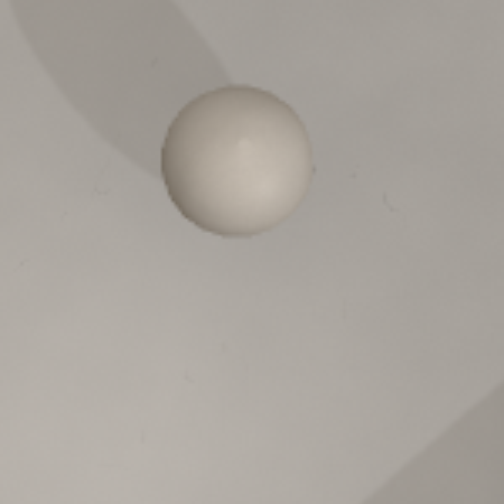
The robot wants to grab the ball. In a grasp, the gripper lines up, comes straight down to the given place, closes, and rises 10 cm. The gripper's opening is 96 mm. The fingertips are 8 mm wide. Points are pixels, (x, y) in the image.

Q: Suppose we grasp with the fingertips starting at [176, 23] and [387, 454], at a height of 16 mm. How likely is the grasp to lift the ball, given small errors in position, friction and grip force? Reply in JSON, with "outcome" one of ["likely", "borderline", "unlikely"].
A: {"outcome": "likely"}
